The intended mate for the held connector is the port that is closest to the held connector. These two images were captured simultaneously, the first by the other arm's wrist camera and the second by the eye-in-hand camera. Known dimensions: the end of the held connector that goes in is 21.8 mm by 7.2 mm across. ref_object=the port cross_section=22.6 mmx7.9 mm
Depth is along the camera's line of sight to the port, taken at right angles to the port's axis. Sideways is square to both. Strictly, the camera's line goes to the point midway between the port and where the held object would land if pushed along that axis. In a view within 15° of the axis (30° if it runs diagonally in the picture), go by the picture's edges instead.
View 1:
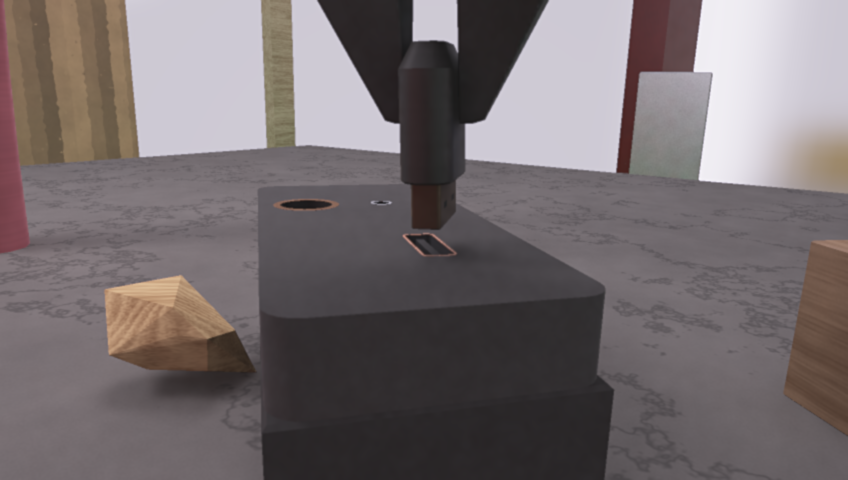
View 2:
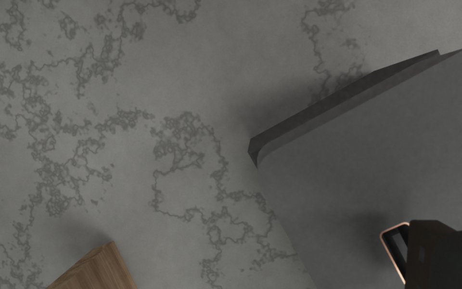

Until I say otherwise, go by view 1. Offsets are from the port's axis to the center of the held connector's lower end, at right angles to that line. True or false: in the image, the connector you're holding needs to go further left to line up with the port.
True
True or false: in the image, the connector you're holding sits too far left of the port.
False
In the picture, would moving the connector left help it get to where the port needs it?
Yes
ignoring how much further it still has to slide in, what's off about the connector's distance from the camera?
it's too close
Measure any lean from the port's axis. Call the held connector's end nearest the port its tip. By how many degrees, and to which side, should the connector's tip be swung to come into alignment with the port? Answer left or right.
2 degrees, left
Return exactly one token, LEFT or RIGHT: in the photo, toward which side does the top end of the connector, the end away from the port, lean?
LEFT
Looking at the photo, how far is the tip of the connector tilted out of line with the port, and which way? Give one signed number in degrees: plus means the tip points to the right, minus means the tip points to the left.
2°
